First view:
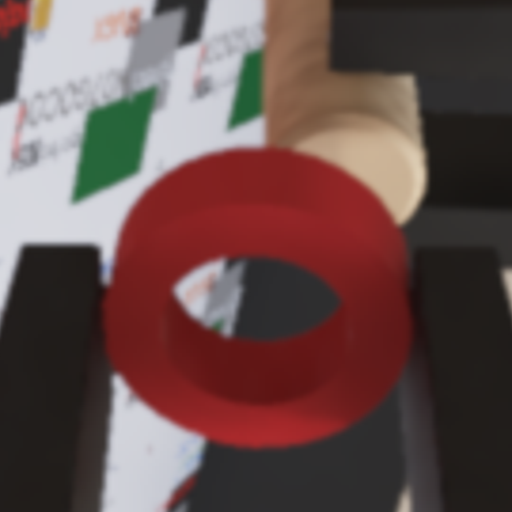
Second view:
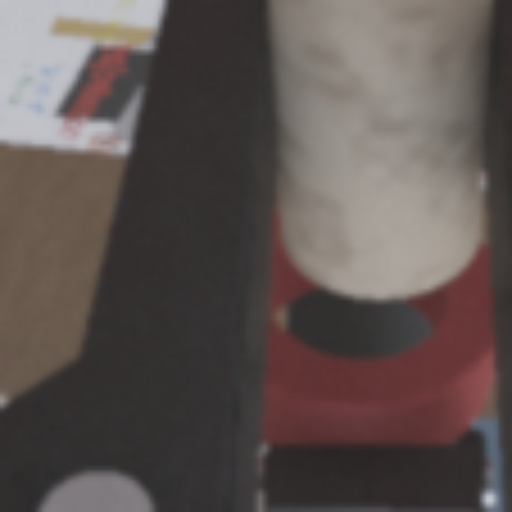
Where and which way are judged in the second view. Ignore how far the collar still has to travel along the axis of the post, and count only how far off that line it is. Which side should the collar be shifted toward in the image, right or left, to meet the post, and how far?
Right, 1.5 mm

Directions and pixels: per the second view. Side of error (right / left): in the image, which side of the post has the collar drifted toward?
Left

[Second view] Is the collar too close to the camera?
No.

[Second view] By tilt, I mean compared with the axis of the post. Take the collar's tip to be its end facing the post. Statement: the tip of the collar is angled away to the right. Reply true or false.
true

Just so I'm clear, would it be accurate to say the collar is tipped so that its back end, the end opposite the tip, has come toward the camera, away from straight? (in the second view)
No

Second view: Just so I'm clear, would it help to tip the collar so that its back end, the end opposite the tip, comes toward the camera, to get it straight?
Yes

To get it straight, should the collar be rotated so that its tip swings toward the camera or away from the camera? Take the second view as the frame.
Away from the camera
